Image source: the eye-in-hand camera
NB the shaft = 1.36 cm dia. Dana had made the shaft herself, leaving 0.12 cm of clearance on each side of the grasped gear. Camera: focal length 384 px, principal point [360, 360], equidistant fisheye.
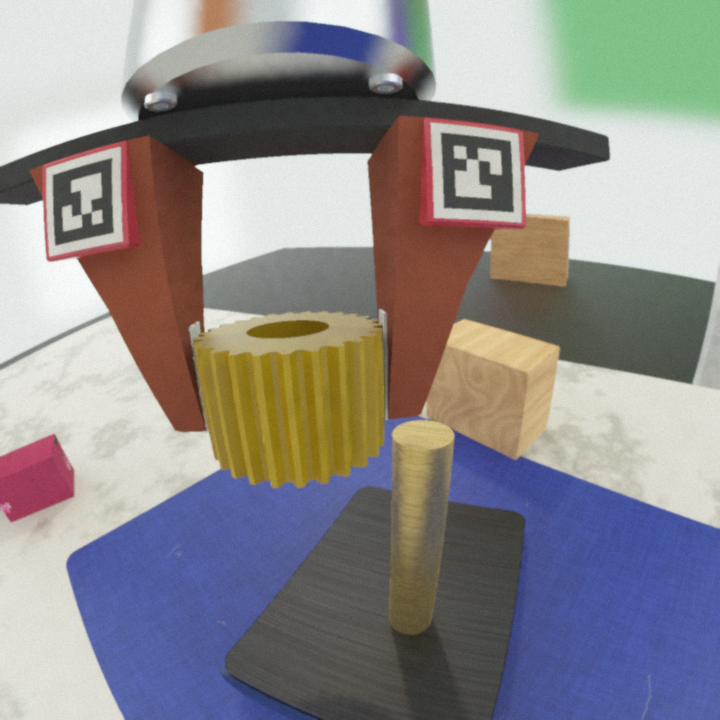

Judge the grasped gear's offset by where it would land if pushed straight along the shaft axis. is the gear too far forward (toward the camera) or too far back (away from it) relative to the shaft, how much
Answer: too far forward, 2 mm

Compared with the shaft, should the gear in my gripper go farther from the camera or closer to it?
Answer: It should go farther from the camera.

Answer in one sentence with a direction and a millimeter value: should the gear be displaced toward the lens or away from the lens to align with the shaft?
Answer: It should be displaced 2 mm away from the lens.

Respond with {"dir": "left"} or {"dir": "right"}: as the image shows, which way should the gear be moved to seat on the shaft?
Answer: {"dir": "right"}
